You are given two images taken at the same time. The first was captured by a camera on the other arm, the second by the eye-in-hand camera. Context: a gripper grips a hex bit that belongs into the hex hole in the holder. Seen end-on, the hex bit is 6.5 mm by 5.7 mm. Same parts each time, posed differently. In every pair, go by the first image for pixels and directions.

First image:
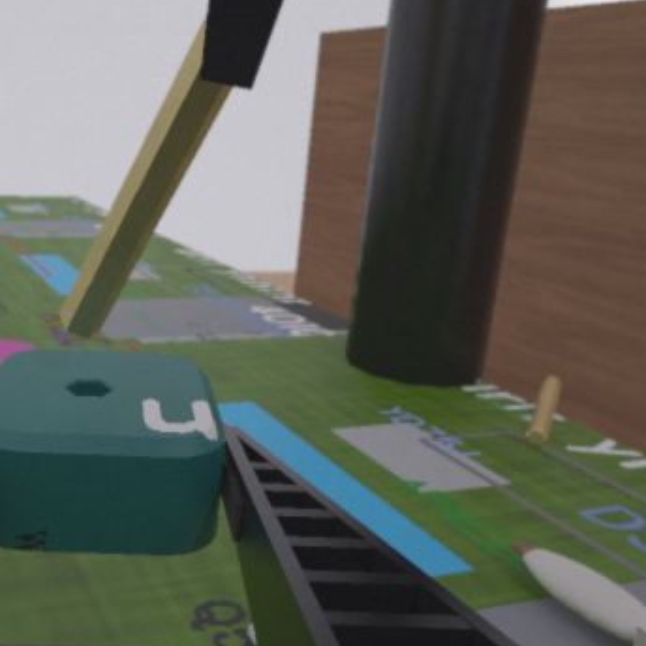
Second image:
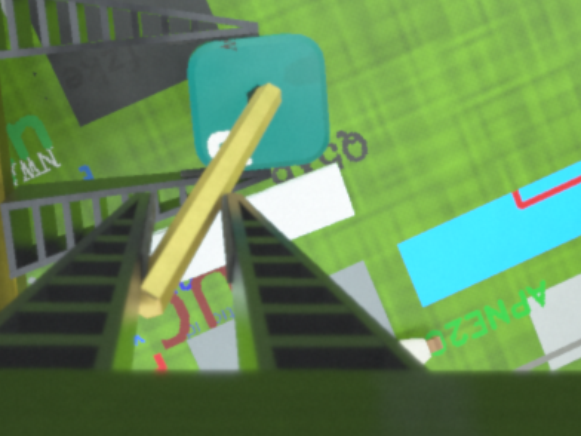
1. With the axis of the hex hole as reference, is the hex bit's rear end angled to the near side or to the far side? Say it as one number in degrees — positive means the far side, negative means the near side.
-26

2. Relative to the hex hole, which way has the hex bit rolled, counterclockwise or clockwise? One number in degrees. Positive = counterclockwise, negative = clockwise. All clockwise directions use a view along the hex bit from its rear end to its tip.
-2

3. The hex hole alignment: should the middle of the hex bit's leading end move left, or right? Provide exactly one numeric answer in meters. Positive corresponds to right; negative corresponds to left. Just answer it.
0.0019

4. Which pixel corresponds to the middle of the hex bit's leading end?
(78, 323)

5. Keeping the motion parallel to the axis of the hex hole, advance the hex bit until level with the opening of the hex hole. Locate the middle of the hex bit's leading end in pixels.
(76, 382)

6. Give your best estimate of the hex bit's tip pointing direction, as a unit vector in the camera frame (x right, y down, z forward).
[-0.38, 0.69, 0.61]

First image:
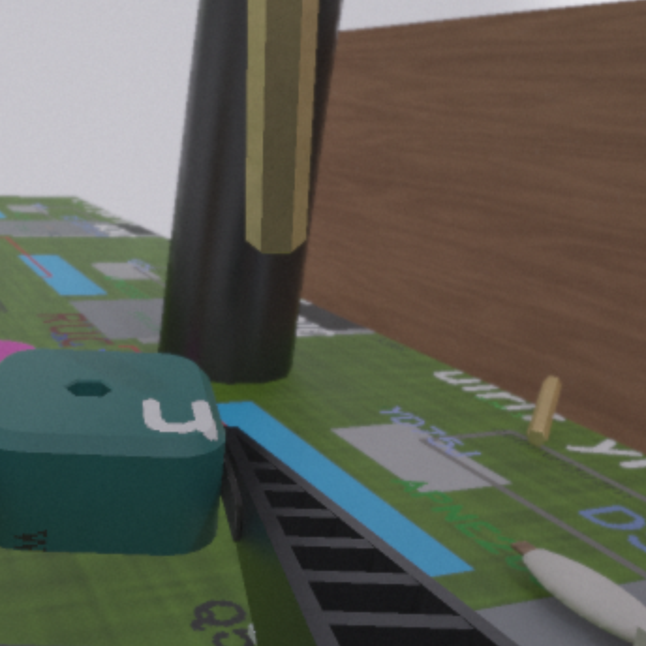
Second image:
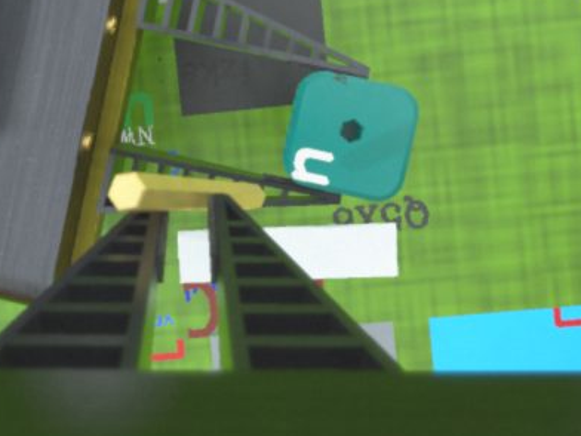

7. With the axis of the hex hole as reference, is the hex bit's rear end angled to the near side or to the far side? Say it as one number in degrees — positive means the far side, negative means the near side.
-16

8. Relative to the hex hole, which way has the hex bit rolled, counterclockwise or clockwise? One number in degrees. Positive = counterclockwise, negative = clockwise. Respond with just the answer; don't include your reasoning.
-8

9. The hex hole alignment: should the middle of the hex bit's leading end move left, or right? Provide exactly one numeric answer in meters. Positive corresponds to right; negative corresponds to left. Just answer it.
-0.0222

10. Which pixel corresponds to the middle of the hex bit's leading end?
(275, 242)

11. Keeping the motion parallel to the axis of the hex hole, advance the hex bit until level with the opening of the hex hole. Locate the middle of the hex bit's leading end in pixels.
(253, 469)

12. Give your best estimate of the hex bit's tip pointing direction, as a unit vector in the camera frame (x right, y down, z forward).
[0.07, 0.85, 0.52]

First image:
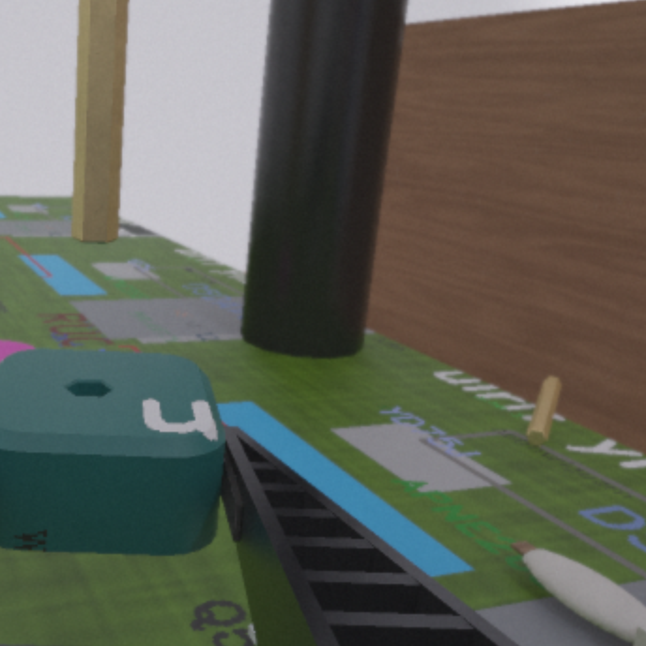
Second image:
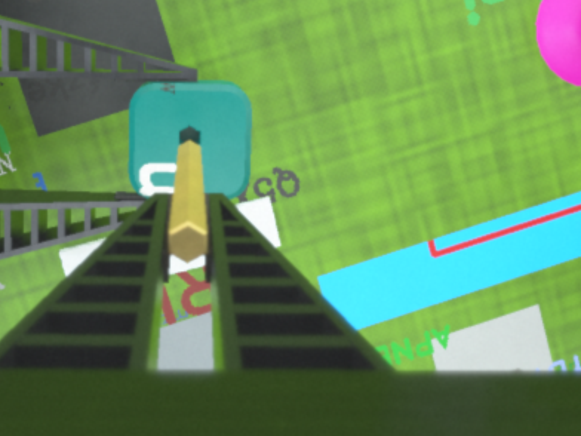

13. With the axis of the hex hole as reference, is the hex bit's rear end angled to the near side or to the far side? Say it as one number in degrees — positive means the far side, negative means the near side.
0

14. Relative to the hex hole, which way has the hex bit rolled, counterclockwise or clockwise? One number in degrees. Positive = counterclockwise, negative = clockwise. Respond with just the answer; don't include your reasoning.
0

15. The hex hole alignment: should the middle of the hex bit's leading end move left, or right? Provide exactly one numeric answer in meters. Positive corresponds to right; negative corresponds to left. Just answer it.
0.0000

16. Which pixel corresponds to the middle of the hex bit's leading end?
(94, 239)

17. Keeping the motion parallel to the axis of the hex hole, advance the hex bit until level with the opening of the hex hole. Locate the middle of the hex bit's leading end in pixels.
(89, 387)

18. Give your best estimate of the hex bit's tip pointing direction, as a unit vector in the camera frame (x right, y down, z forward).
[-0.05, 0.96, 0.27]
